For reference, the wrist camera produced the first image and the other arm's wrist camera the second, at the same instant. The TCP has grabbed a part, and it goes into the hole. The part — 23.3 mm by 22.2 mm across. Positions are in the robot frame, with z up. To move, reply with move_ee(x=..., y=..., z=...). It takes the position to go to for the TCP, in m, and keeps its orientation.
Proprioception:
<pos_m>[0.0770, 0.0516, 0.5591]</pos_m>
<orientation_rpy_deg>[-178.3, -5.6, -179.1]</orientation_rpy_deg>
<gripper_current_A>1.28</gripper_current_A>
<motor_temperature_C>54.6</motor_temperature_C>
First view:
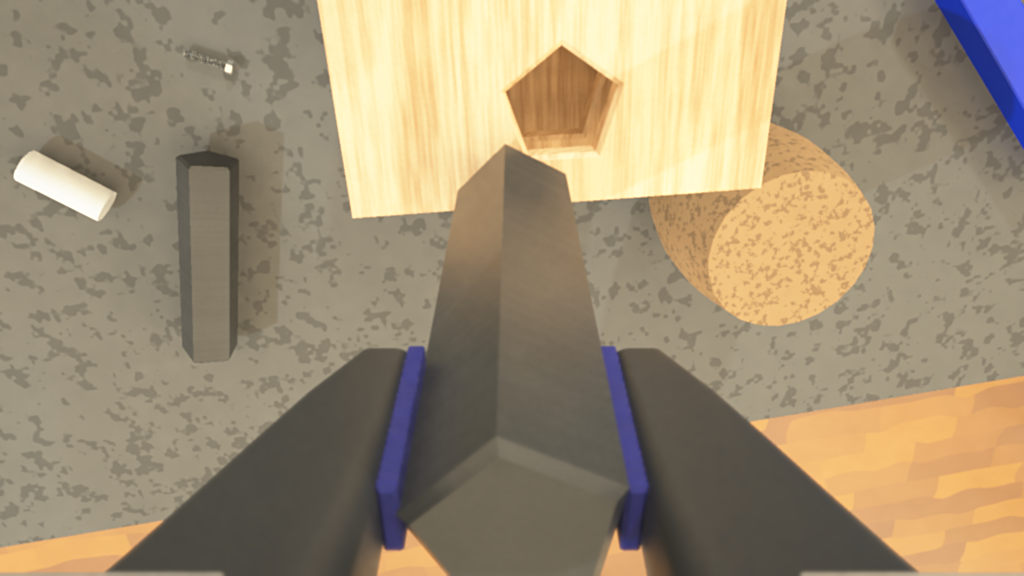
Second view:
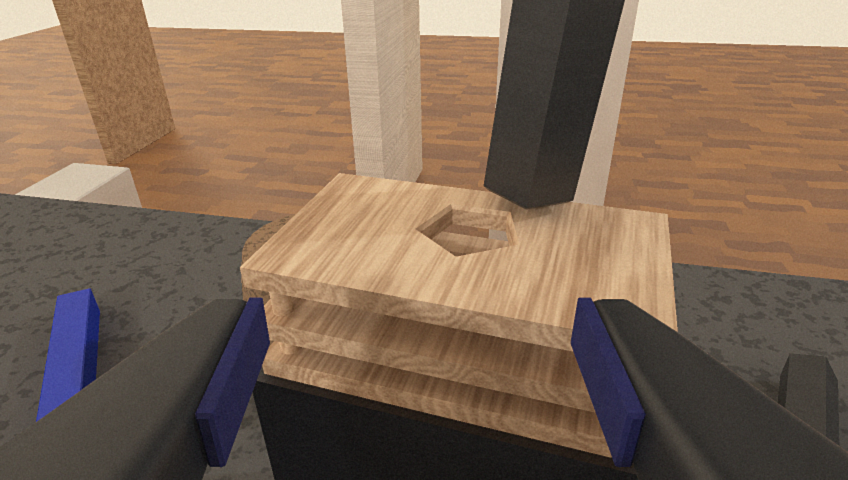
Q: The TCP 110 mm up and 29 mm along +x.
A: move_ee(x=0.1060, y=0.0516, z=0.6691)
